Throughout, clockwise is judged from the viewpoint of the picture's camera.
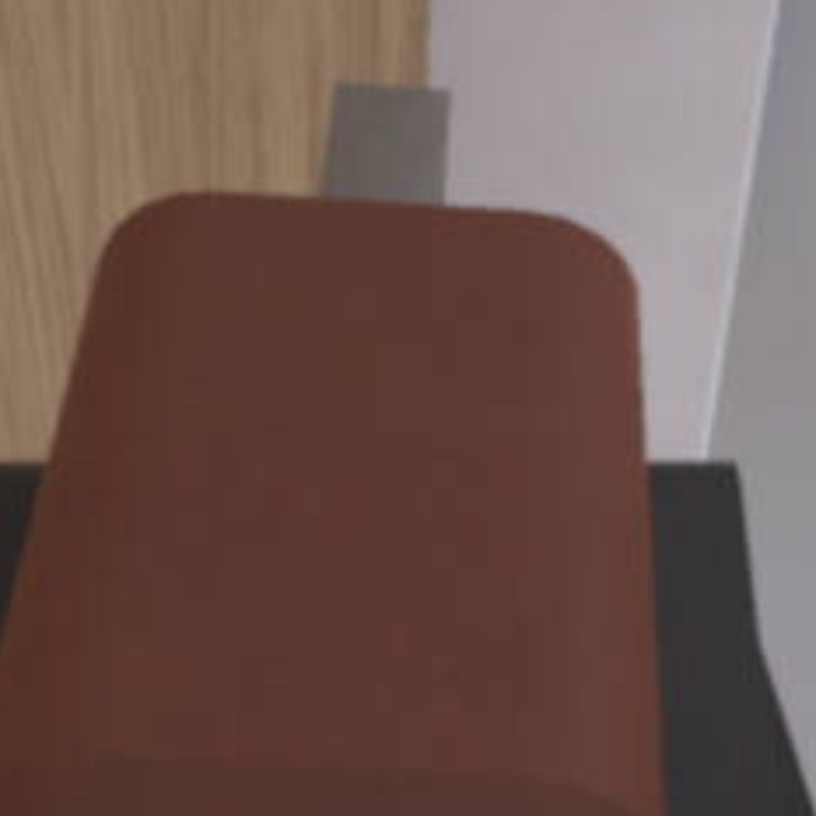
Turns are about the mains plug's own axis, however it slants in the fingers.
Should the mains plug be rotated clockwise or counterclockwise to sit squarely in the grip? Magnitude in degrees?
Counterclockwise, 4 degrees
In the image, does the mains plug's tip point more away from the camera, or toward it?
Away
